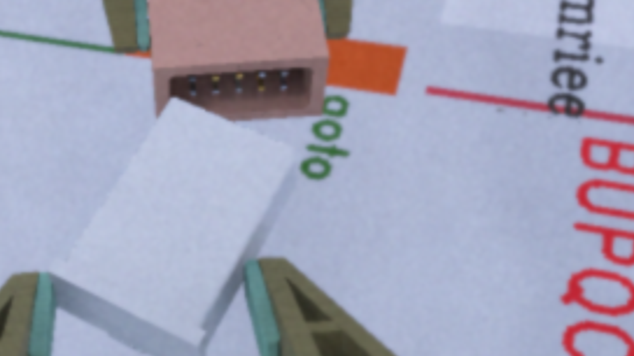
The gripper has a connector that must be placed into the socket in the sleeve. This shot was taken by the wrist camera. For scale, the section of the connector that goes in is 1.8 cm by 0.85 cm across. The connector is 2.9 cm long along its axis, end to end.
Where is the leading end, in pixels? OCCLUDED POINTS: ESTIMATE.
(234, 140)

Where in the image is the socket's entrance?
(240, 92)

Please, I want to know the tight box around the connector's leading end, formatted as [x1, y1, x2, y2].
[171, 94, 301, 185]

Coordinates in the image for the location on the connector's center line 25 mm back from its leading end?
(139, 297)

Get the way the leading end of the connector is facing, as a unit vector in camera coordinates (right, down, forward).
[0.51, -0.69, 0.52]

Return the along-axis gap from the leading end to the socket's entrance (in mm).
6.7 mm

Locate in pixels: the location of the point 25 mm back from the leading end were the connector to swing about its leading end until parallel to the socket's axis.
(257, 319)

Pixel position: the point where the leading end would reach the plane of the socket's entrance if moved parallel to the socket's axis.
(228, 98)

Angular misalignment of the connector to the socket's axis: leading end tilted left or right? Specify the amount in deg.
right, 32.2°

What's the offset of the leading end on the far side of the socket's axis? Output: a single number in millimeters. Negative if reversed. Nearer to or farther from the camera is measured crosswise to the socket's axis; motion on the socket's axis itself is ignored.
1.0

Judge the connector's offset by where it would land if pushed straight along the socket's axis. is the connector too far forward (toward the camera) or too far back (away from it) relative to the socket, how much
too far back, 1.0 mm

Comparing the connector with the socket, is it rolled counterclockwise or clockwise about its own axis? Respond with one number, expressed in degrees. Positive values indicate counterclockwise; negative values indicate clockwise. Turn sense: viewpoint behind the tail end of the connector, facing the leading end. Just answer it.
0.0

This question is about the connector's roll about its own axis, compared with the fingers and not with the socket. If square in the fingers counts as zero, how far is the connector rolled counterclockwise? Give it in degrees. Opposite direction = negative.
0.3

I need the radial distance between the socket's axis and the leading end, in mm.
1.8 mm
